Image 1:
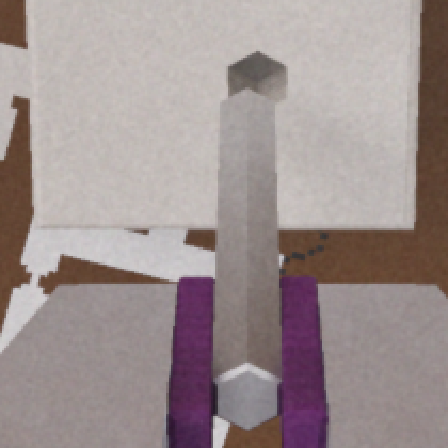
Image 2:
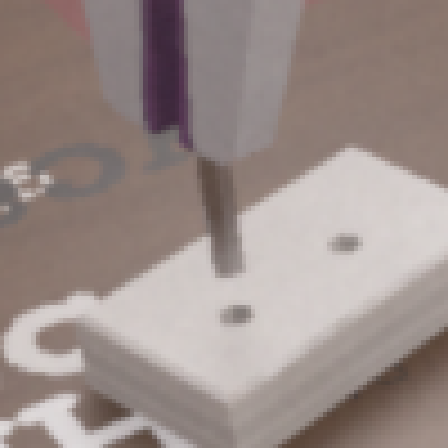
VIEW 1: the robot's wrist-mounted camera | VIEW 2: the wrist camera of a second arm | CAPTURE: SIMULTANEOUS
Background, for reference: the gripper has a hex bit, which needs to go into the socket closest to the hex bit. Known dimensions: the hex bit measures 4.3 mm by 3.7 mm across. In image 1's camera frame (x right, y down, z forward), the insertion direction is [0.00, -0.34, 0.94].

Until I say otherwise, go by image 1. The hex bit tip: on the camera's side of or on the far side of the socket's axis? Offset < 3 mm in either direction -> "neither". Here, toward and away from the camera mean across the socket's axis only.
neither
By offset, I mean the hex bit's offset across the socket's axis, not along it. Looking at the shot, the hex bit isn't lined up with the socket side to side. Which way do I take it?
Right
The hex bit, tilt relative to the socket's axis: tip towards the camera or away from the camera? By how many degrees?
0 degrees
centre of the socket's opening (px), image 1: [257, 82]
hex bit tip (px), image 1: [247, 115]
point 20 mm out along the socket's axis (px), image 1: [259, 220]
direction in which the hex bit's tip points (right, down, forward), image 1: [0.00, -0.34, 0.94]
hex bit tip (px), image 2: [228, 270]
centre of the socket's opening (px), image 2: [236, 314]
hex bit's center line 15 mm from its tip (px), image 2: [213, 167]
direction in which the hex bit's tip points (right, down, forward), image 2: [0.01, 0.79, 0.61]
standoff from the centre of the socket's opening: 0.0062 m
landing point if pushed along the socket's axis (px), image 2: [234, 311]
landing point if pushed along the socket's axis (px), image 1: [247, 76]
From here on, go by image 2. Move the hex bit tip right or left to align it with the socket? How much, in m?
right, 0.0001 m
